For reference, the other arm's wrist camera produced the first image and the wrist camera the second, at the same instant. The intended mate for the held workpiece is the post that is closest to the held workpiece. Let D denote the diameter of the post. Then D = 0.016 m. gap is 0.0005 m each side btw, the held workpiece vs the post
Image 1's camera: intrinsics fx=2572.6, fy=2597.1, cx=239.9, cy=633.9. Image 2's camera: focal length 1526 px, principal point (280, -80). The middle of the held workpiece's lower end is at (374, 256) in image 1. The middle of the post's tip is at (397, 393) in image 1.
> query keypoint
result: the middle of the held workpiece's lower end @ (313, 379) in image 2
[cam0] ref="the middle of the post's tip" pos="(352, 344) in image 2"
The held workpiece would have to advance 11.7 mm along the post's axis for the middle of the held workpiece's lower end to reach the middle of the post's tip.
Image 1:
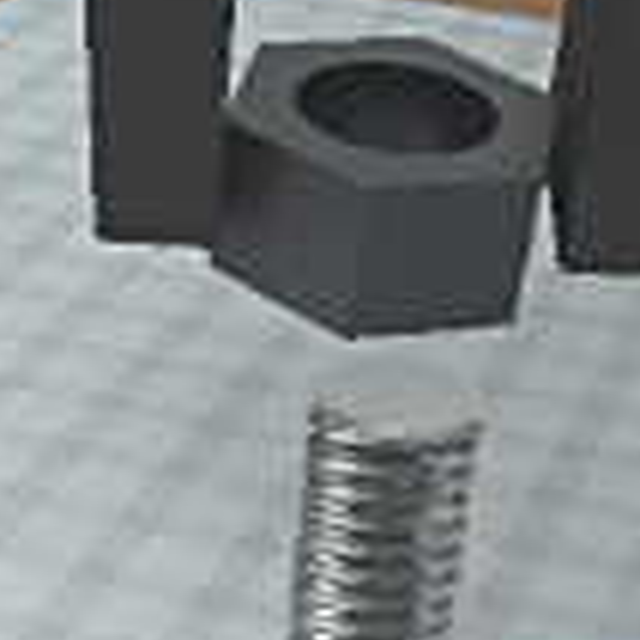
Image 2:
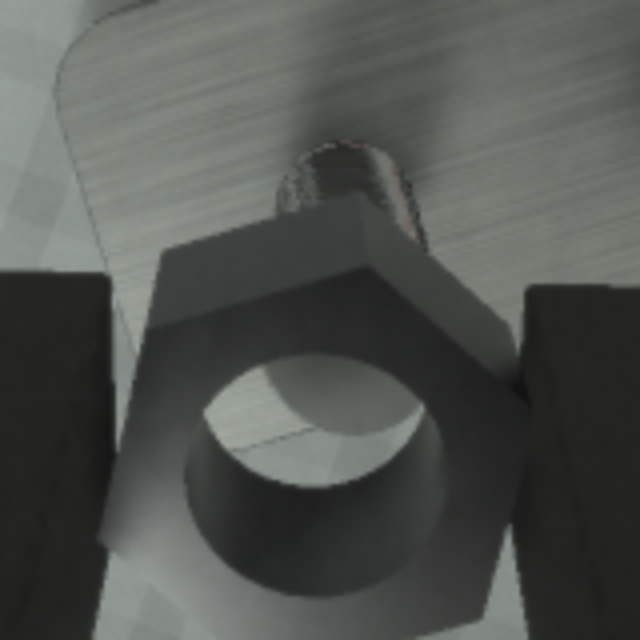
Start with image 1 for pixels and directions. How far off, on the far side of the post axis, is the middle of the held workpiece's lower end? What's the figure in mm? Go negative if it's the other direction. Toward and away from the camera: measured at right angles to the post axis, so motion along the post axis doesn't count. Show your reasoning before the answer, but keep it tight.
Image 1: leading end at (374, 256), post at (397, 393)
Image 2: leading end at (313, 379), post at (352, 344)
Let g be the gap along the axis, d the offset away from image 1's camera, and s the offset to the right in image 1
s ≈ -3.2 mm
In image 1 it looks 11.0 mm out along the axis: 0.91 g + 0.4 d = 11.0
In image 2 it looks 2.3 mm out along the axis: 0.31 g - 0.94 d + 0.17 s = 2.3
Solving: g = 11.7 mm, d = 0.8 mm
=> 0.8
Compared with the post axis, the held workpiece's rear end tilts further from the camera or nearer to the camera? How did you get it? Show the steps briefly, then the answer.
Leading end at (374, 256)
10 mm back along its center line: (390, 148)
If it were straight, that would be at (386, 141)
The difference has a component of 5.1 px nearer to the camera
At about 3.98 px/mm, that's 5.1 / 3.98 = 1.3 mm
Its rear end leans asin(1.3 / 10) = 7° that way, so its leading end points further from the camera
=> Nearer
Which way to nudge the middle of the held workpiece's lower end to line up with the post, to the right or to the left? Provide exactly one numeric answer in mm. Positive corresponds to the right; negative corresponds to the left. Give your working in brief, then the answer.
Leading end at (374, 256), post at (397, 393)
Gap along the axis ≈ 11.7 mm
Pushed straight on, it lands at (360, 385)
Its miss has a component of 37.3 px to the left
Scale that way ≈ 11.61 px/mm
Offset = 37.3 / 11.61 = 3.2 mm
=> 3.2
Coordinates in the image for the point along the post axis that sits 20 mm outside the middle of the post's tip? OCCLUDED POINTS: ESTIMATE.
(422, 169)
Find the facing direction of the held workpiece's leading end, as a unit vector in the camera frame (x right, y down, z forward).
[-0.10, 0.79, 0.60]
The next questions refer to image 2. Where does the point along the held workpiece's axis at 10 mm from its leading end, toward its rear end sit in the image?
(315, 449)
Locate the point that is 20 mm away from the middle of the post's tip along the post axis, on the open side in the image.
(358, 437)
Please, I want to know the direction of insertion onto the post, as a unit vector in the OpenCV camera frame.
[0.03, -0.04, 1.00]
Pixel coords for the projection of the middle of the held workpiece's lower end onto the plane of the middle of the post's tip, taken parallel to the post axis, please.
(314, 329)
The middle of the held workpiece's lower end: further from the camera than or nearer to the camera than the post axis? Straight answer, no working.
Nearer
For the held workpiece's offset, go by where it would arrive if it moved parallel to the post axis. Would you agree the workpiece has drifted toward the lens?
Yes
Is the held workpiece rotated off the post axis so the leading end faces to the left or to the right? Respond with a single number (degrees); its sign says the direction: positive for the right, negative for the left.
-1
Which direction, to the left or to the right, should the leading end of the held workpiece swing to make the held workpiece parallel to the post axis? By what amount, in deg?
Right, 1°
